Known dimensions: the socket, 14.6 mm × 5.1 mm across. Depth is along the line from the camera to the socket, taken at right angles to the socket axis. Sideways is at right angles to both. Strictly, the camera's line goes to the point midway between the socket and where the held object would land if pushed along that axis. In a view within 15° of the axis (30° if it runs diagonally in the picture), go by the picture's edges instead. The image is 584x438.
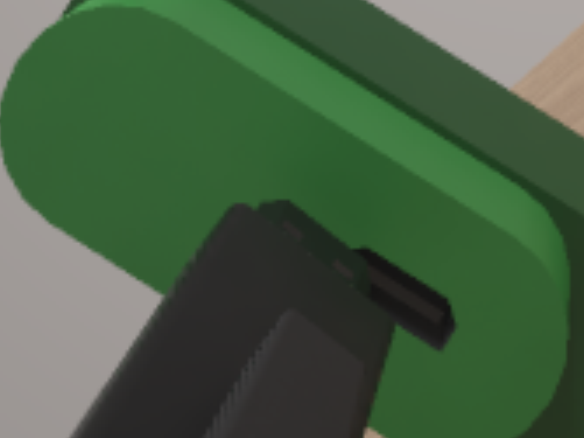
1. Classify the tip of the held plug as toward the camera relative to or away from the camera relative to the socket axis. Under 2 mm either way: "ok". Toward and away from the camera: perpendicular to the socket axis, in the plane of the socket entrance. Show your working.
Tip at (314, 246), socket at (394, 294)
Gap along the axis ≈ 4.8 mm
Pushed straight in, it lands at (325, 223)
Its miss has a component of 40.0 px toward the camera
Scale that way ≈ 9.75 px/mm
Offset = 40.0 / 9.75 = 4.1 mm
Final answer: Toward

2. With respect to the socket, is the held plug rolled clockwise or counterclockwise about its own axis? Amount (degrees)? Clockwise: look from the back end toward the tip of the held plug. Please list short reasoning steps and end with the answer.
Across its tip, its midline runs from (259, 203) to (369, 289)
Matched to the socket, that would run from (255, 209) to (373, 284)
So it's rolled about 6° clockwise
Final answer: Clockwise, 6°

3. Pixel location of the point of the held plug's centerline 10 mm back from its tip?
(288, 302)

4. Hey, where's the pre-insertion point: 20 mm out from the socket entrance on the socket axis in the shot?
(356, 419)

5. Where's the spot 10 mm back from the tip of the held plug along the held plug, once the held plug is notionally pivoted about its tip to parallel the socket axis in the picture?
(288, 301)

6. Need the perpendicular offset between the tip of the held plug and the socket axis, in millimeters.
10.3 mm
